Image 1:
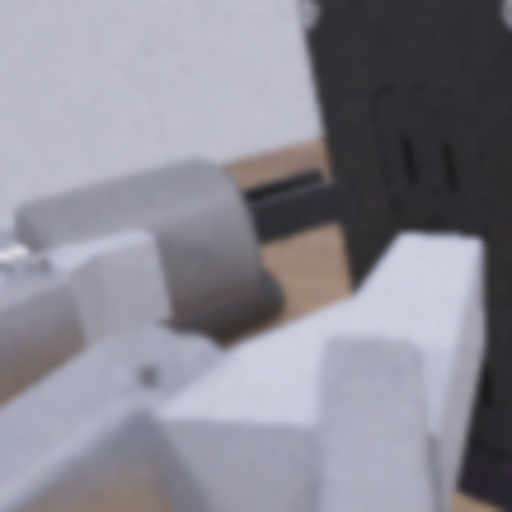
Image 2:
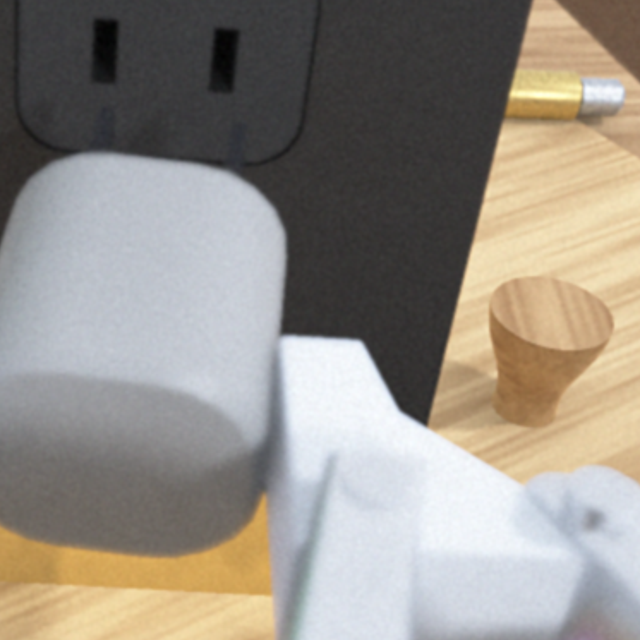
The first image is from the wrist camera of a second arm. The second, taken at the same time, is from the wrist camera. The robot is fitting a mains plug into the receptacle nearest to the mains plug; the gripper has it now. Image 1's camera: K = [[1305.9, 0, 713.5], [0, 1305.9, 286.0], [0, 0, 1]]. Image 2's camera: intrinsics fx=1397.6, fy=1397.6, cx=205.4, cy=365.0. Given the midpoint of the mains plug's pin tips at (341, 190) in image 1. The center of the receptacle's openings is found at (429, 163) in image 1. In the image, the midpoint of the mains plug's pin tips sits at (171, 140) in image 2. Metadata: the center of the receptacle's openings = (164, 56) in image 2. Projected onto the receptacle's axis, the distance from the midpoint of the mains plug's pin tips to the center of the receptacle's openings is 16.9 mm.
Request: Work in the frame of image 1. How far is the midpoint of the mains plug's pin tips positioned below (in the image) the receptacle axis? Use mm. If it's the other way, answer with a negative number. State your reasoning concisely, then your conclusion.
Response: Tip at (341, 190), receptacle at (429, 163)
Gap along the axis ≈ 16.9 mm
Pushed straight in, it lands at (433, 167)
Its miss has a component of 4.1 px down in the image
Scale that way ≈ 6.1 px/mm
Offset = 4.1 / 6.1 = 0.7 mm
Answer: 0.7
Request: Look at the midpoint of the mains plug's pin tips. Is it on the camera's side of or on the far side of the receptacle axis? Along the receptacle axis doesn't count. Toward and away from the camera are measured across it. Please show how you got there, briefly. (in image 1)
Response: Image 1: tip at (341, 190), receptacle at (429, 163)
Image 2: tip at (171, 140), receptacle at (164, 56)
Let g be the gap along the axis, d the offset away from image 1's camera, and s the offset downward in image 1
s ≈ 0.7 mm
In image 1 it looks 14.2 mm out along the axis: 0.87 g + 0.5 d = 14.2
In image 2 it looks 0.9 mm across the axis (right is positive): -0.99 d + 0.16 s = 0.9
Solving: g = 16.8 mm, d = -0.8 mm
Answer: camera's side
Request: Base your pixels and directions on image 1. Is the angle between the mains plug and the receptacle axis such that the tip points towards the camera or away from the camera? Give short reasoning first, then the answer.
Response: Tip at (341, 190)
20 mm back along its center line: (216, 227)
If it were straight, that would be at (219, 220)
The difference has a component of 5.6 px away from the camera
At about 2.56 px/mm, that's 5.6 / 2.56 = 2.2 mm
Its rear end leans asin(2.2 / 20) = 6° that way, so its tip points towards the camera
Answer: towards
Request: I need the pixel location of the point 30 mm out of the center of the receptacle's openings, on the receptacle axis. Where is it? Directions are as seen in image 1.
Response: (259, 205)
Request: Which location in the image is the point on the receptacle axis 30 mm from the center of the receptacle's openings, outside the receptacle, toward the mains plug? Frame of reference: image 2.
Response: (159, 207)
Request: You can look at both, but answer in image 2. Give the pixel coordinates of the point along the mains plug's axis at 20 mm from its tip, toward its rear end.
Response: (145, 266)
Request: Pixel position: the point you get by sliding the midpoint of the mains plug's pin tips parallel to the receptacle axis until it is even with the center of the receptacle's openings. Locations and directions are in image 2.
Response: (173, 61)
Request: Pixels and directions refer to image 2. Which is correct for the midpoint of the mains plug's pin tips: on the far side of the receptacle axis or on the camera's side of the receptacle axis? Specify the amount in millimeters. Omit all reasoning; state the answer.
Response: 0.5 mm to the far side
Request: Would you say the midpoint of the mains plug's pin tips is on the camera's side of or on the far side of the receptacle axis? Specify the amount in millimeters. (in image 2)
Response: 0.5 mm to the far side
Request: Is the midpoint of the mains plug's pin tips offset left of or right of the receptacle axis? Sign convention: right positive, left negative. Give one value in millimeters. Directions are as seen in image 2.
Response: 0.9
